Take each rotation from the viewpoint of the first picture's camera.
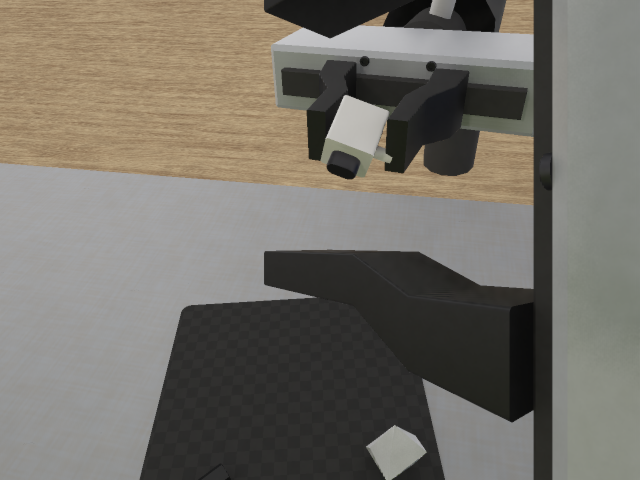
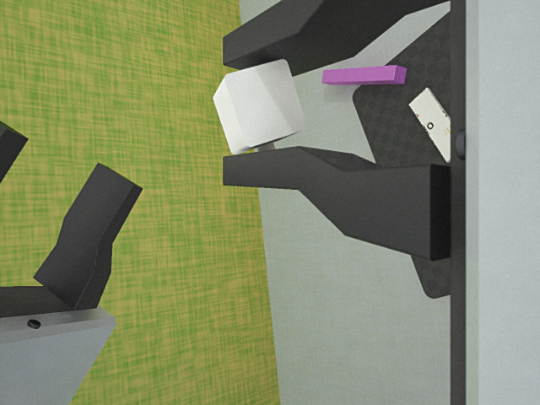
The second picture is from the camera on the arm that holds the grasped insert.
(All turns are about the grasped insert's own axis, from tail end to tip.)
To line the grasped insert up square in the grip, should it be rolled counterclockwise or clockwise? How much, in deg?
counterclockwise, 19°
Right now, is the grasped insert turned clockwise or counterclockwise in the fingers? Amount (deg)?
clockwise, 19°
